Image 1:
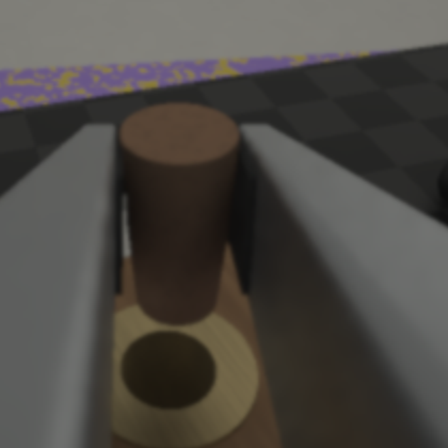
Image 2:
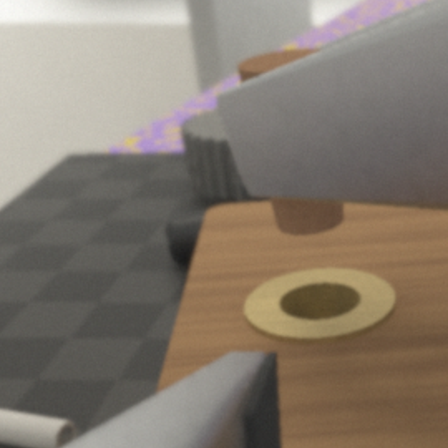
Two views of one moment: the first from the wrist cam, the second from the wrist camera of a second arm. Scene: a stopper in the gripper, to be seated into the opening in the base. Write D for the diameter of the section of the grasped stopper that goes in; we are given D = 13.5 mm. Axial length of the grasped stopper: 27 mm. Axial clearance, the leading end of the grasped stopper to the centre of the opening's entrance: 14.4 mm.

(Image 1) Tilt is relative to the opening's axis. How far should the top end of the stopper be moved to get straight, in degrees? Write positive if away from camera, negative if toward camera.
-3°
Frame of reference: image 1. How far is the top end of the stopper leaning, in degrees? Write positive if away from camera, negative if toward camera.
+3°
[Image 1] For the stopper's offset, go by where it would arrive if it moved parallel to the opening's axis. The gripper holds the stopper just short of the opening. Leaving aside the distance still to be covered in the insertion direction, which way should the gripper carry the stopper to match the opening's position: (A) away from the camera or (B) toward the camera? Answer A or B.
B
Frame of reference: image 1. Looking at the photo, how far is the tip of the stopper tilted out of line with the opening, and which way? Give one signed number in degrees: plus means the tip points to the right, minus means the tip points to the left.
2°
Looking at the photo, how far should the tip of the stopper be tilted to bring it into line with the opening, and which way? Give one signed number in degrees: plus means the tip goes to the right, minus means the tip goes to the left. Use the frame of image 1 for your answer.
-2°
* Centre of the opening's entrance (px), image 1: (168, 367)
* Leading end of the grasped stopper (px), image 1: (176, 296)
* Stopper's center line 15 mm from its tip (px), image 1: (178, 210)
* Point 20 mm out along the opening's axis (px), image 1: (173, 271)
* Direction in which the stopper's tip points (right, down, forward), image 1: [0.02, 0.86, 0.51]
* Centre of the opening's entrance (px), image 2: (320, 300)
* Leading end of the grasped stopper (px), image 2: (310, 222)
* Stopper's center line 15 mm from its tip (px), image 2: (296, 134)
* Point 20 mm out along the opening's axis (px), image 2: (309, 192)
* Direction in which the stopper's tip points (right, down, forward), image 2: [0.10, 0.85, 0.51]
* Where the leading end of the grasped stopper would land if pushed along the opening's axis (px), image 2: (318, 298)
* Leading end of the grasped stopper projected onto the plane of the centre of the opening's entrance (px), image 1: (172, 364)
